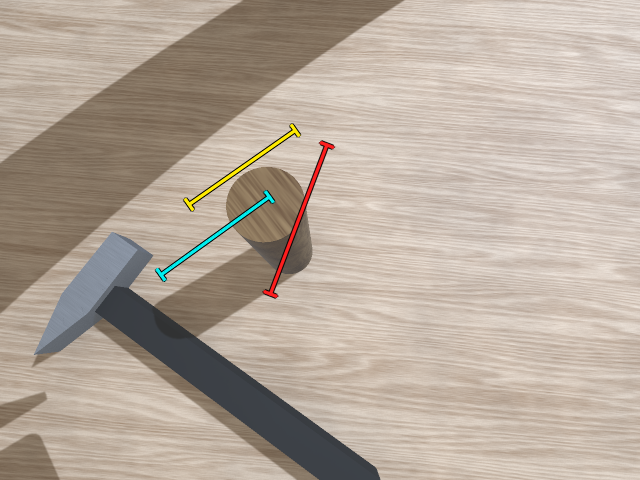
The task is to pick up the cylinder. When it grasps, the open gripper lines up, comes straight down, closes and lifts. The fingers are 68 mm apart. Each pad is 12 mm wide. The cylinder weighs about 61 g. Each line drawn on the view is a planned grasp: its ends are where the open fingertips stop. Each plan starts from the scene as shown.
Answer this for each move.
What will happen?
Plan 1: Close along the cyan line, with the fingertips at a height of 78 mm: A finger hits the cylinder on the way in.
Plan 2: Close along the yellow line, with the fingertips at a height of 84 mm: The fingers miss it, and close on air.
